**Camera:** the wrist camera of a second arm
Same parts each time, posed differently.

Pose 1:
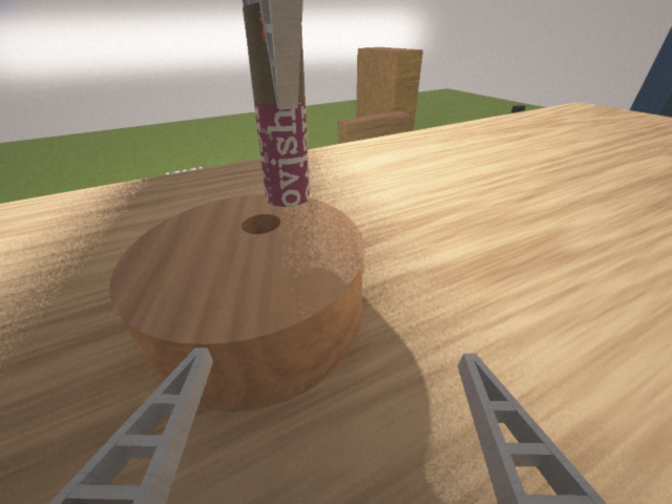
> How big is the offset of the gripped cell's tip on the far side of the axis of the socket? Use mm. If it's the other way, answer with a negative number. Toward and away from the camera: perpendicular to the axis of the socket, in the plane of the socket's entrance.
-19.4

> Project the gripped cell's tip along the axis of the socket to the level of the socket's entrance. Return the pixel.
[293, 245]

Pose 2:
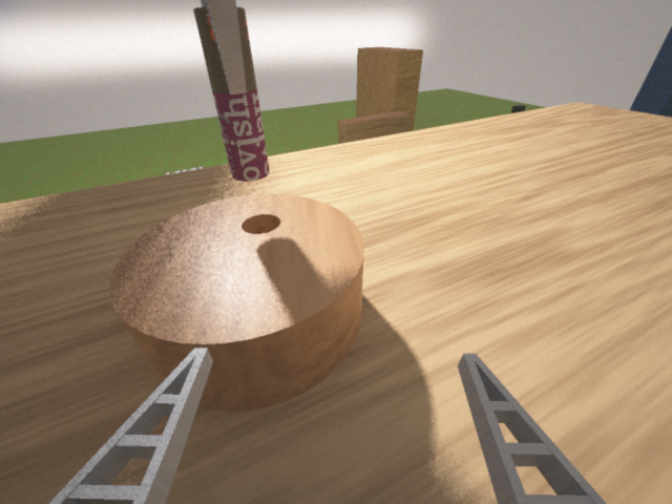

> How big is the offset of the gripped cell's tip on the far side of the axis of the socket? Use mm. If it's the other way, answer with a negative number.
3.9

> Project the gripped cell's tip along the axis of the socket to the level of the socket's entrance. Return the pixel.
[259, 219]

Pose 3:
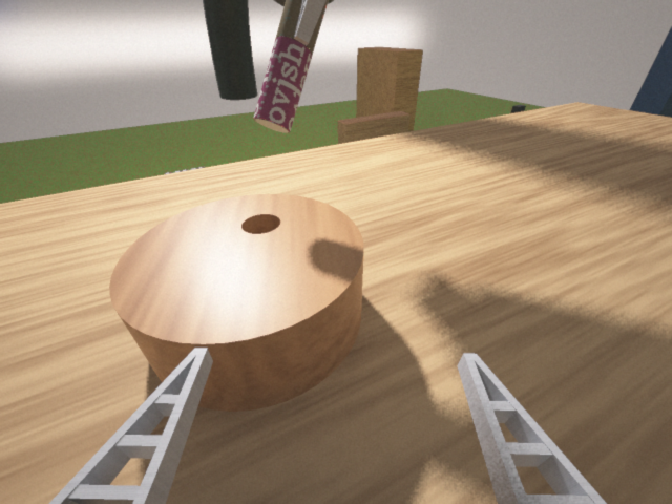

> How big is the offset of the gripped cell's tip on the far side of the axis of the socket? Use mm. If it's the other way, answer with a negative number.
13.0

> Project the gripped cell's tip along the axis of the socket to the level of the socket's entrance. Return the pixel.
[282, 206]

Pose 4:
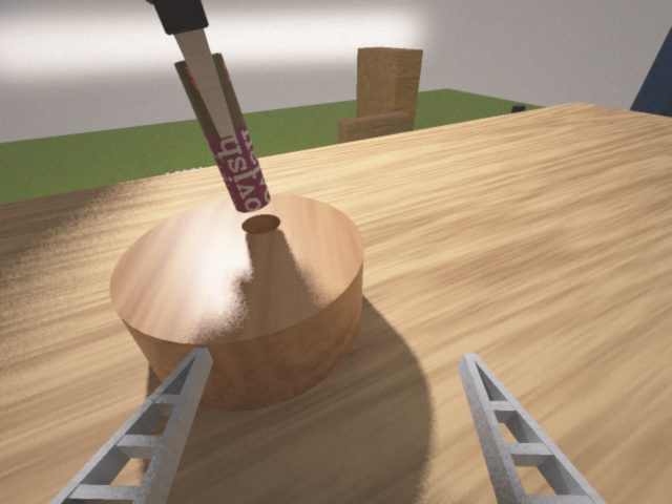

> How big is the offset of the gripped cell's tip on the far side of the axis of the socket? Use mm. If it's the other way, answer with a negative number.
0.9

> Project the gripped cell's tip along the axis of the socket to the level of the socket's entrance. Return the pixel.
[257, 223]

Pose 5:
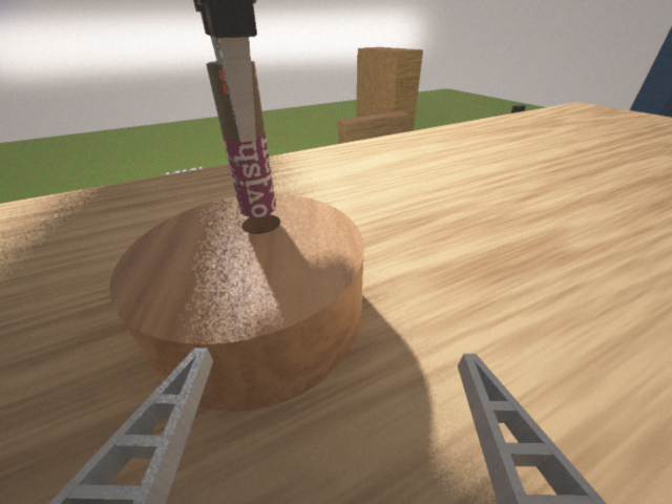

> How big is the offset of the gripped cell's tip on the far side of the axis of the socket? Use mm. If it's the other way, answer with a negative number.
0.0

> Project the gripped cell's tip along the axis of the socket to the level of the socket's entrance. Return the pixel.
[261, 223]

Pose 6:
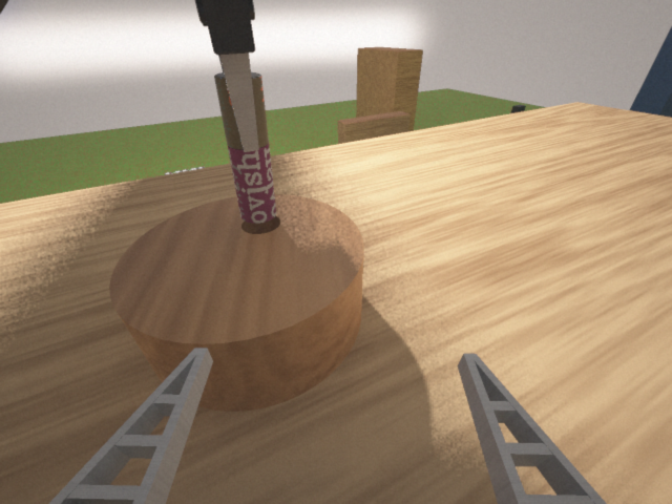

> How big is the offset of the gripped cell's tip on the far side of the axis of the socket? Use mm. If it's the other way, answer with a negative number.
1.8

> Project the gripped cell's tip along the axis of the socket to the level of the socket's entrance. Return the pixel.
[260, 221]

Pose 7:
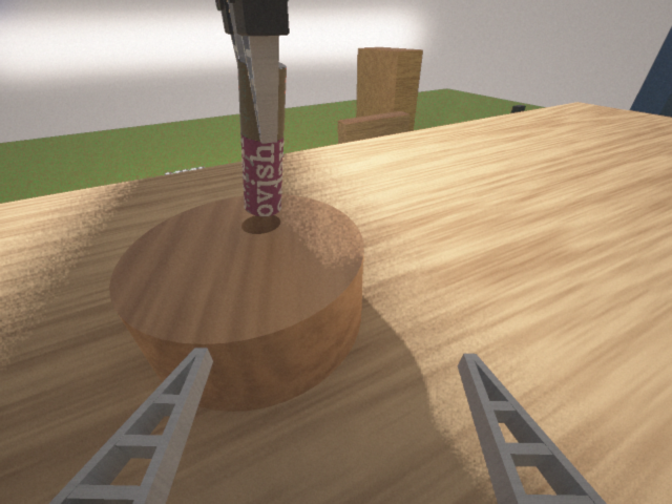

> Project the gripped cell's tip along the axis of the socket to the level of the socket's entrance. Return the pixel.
[265, 223]

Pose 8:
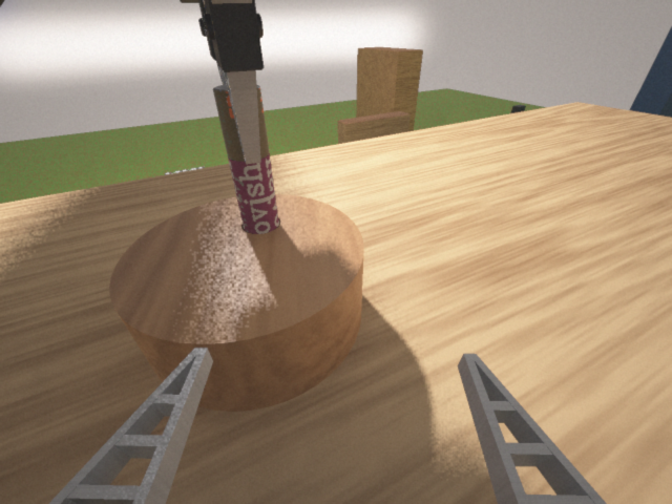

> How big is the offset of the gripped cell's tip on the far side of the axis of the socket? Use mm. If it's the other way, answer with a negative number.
-1.7

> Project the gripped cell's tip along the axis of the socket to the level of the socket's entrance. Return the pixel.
[261, 225]
